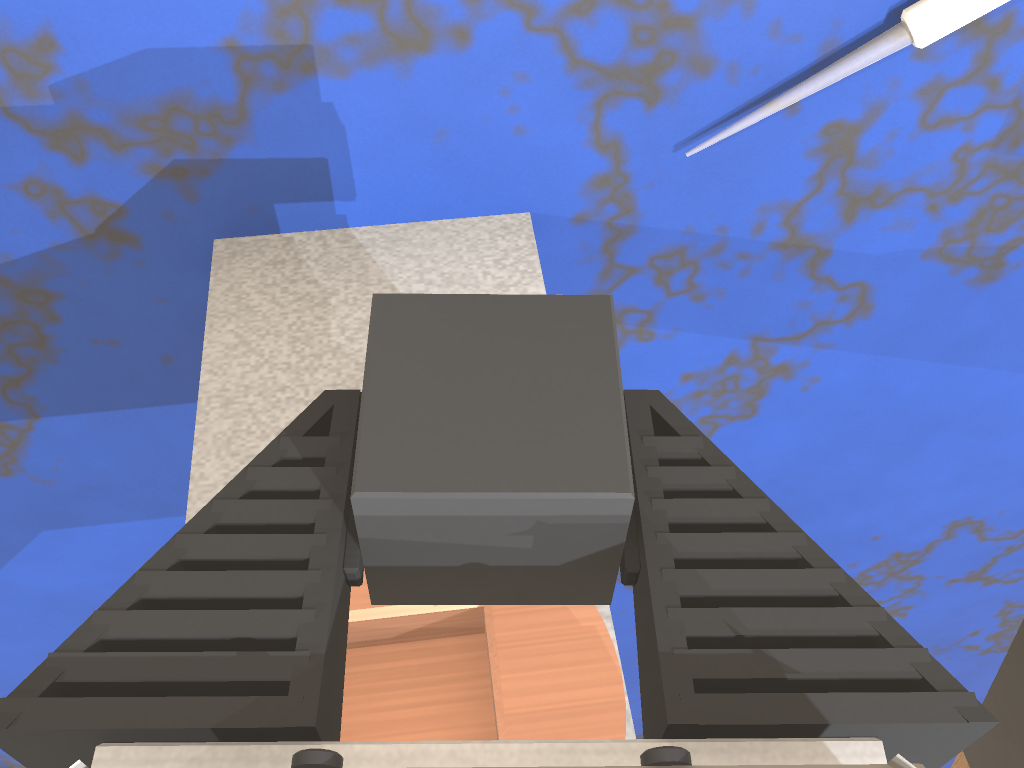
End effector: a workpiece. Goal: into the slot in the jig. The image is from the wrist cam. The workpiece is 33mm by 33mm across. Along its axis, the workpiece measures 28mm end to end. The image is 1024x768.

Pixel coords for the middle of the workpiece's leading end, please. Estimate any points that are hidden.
(491, 504)
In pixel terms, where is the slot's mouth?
(385, 715)
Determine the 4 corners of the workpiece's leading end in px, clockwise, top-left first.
(390, 418), (591, 419), (606, 603), (375, 603)
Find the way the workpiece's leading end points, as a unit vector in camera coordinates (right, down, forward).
[-0.02, 0.63, 0.78]
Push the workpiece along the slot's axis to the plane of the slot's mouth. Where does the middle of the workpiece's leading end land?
(495, 593)
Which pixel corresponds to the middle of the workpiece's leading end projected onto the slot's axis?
(363, 638)
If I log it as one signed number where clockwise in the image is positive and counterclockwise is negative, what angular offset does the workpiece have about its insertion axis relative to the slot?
6°
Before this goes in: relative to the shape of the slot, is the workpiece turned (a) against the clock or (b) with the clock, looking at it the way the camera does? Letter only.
b
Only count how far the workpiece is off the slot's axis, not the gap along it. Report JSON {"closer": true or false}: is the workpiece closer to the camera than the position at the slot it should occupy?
{"closer": false}
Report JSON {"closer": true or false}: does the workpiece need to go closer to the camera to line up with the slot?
{"closer": true}
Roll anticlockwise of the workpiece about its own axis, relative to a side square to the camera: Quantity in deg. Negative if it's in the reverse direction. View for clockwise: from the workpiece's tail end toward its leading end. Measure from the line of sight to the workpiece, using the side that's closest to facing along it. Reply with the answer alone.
1
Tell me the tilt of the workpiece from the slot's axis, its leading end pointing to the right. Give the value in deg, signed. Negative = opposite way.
-2
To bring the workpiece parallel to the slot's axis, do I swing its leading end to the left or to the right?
Right
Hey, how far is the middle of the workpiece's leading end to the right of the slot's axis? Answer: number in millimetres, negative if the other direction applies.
21
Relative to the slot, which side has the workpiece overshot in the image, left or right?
Right
